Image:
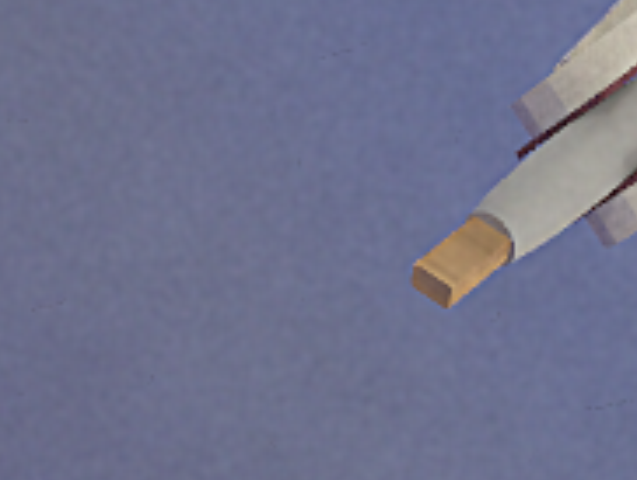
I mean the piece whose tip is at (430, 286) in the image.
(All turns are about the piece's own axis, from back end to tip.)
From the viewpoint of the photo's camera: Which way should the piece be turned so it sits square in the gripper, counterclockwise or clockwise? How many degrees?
clockwise, 31 degrees
